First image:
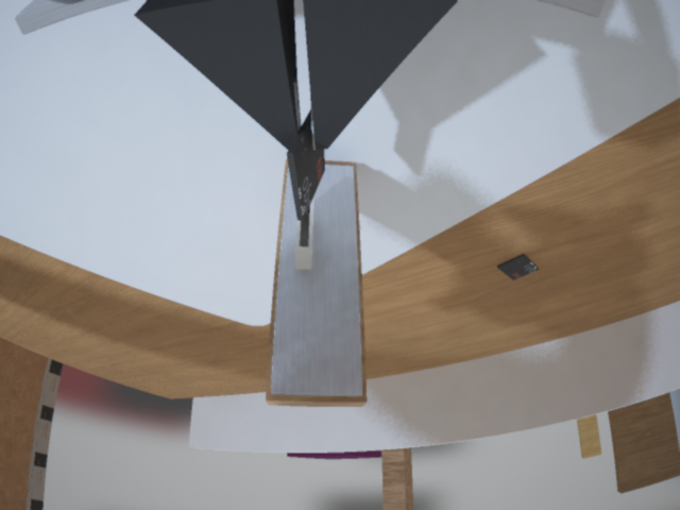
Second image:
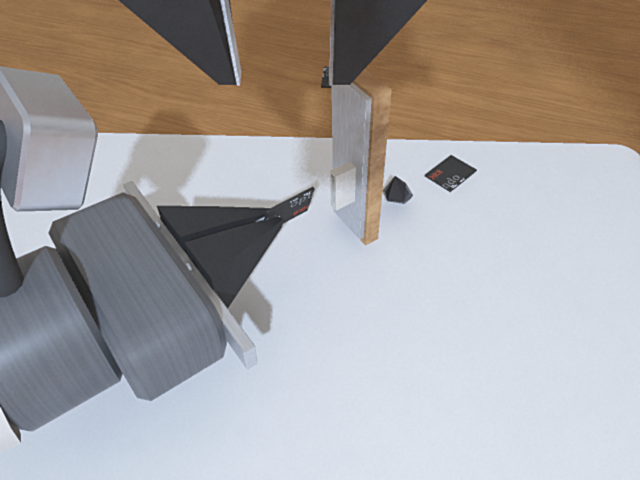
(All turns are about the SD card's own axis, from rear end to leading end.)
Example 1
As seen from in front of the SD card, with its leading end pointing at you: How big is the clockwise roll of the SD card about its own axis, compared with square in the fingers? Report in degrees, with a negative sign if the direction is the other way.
-17.1
